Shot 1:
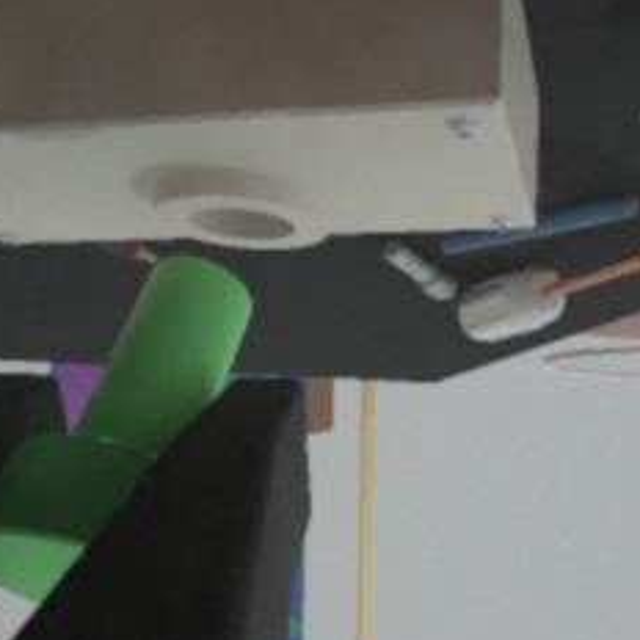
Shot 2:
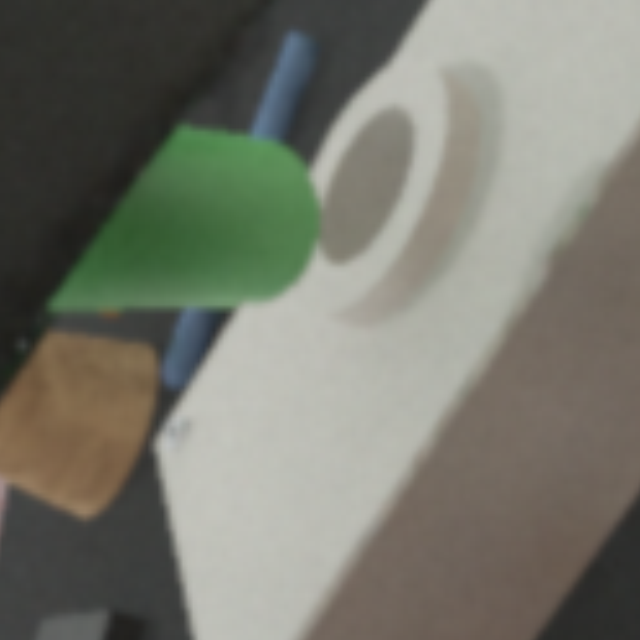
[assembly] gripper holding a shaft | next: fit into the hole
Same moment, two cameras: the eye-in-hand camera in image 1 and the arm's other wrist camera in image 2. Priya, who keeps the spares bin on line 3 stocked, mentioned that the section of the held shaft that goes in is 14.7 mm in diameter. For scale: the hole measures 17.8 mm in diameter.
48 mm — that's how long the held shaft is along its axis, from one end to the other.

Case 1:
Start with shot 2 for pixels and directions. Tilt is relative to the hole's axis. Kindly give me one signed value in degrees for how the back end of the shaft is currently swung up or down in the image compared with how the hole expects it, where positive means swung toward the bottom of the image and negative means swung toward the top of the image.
+11°
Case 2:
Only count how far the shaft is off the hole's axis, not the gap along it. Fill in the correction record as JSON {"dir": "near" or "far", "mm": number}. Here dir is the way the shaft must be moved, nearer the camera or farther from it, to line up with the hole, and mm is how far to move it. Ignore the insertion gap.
{"dir": "far", "mm": 15.1}
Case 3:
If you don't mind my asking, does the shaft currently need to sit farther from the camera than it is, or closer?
farther
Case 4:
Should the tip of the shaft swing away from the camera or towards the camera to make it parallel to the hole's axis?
towards
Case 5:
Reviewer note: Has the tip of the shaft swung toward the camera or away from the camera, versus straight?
The tip has swung 33° away from the camera.
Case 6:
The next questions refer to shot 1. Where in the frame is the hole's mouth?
[243, 225]
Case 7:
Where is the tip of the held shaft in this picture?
[202, 294]
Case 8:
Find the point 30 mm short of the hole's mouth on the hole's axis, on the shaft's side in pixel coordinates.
[240, 400]
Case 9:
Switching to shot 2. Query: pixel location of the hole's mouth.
[365, 184]
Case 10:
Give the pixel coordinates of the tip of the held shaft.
[252, 221]
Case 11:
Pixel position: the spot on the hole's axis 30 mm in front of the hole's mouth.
[92, 62]
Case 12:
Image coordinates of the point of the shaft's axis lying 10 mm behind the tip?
[176, 217]
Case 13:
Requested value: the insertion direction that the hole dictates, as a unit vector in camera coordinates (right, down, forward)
[0.75, 0.38, 0.54]
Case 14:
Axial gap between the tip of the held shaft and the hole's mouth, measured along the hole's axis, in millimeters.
15.5 mm
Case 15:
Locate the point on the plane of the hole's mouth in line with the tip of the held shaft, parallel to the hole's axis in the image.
[396, 280]
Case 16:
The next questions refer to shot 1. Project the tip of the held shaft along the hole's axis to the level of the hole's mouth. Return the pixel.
[204, 190]
